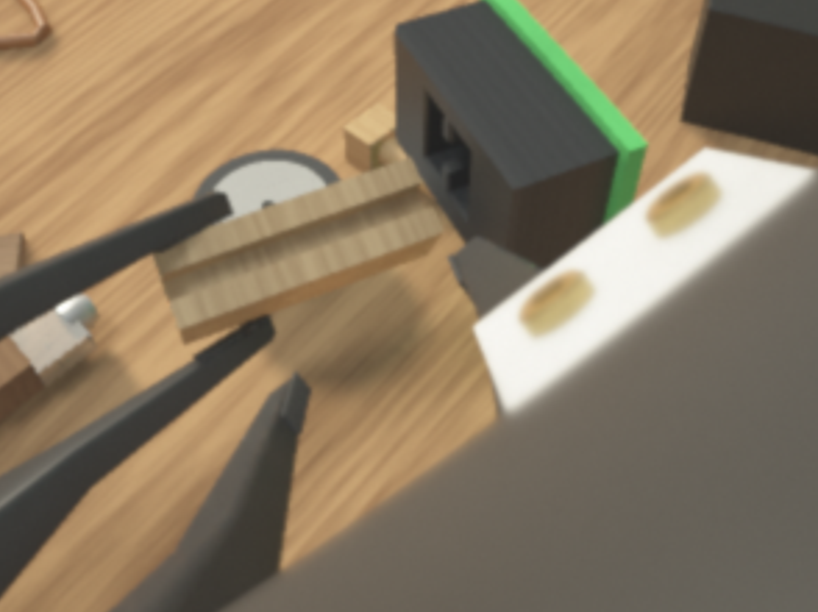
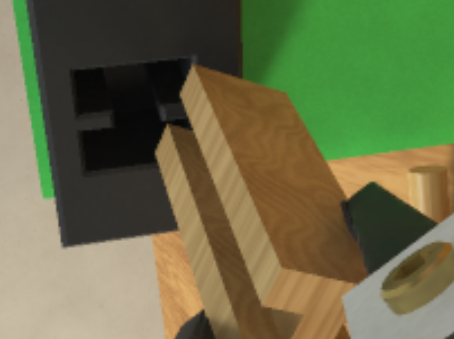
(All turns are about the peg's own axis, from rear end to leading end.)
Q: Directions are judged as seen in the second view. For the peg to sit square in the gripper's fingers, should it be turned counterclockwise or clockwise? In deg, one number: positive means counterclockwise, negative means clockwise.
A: -31
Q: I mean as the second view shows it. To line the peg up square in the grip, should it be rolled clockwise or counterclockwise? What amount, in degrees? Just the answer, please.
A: 31° clockwise
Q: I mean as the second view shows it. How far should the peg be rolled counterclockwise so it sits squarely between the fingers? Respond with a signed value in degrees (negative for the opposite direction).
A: -31
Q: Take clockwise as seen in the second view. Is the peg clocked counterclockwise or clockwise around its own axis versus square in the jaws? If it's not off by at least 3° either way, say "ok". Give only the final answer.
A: Counterclockwise
